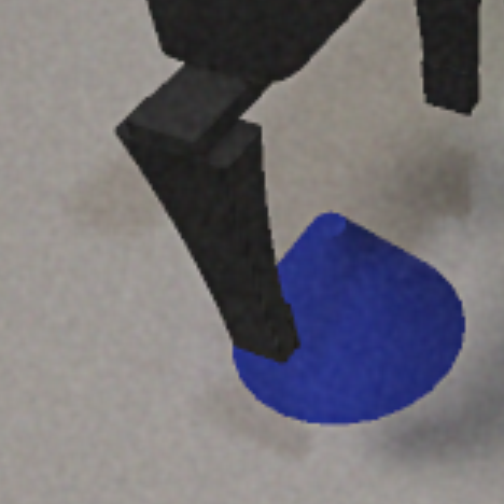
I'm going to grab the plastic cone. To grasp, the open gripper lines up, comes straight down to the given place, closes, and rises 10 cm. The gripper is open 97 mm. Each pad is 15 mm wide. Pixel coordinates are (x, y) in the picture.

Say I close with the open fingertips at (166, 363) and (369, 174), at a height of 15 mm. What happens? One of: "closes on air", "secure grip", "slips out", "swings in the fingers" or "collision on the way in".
slips out
